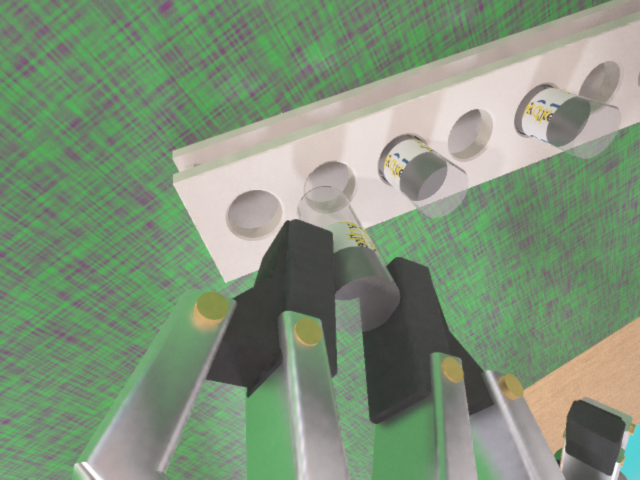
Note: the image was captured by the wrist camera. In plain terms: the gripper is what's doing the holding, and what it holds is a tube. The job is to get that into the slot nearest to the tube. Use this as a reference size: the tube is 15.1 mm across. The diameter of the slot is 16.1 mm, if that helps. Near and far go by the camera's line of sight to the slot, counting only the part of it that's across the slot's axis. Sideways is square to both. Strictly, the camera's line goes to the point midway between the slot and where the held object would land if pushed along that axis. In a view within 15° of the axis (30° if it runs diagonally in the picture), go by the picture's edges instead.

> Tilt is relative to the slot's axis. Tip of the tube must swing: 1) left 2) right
1
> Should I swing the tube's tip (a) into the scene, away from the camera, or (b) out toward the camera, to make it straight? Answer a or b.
b
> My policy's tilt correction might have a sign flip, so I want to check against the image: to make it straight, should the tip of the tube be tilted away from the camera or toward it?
The tip should be tilted toward the camera.
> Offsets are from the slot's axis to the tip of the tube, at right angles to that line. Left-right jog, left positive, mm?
-6 mm
